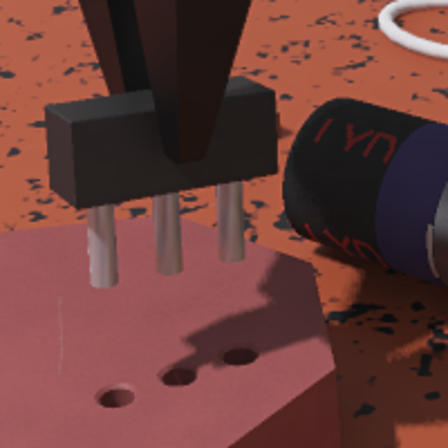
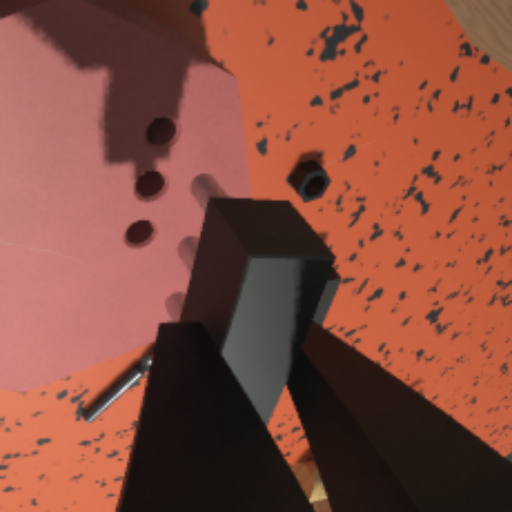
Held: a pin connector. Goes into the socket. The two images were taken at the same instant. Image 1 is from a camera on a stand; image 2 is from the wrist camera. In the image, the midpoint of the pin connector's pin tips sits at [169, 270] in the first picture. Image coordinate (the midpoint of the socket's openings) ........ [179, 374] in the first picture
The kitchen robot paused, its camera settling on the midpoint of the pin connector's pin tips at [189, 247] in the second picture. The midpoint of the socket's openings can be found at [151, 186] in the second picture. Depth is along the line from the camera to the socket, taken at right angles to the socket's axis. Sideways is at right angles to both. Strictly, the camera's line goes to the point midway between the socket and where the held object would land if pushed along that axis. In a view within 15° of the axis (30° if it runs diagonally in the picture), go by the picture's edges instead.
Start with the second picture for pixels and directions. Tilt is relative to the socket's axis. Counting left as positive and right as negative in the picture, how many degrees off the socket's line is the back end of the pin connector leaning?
2°

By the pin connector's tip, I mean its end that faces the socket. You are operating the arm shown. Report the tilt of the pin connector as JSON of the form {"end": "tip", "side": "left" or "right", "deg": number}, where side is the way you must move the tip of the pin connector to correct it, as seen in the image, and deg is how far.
{"end": "tip", "side": "left", "deg": 2}

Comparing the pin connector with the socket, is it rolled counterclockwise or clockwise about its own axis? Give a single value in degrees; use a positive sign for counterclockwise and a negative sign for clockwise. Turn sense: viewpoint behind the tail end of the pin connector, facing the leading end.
0

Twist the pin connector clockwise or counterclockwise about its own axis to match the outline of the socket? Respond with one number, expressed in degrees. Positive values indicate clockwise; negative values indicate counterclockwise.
0

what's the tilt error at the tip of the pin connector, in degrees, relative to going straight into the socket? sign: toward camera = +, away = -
-10°

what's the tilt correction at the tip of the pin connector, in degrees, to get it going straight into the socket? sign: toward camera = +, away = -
+10°
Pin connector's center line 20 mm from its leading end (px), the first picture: [163, 159]
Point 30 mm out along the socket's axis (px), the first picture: [161, 225]
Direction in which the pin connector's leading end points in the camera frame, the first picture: [0.05, 0.97, 0.25]
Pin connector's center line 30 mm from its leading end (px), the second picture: [253, 363]
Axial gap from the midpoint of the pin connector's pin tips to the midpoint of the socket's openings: 20 mm
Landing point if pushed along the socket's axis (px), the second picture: [147, 182]
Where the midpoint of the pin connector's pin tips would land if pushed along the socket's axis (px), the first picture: [180, 370]
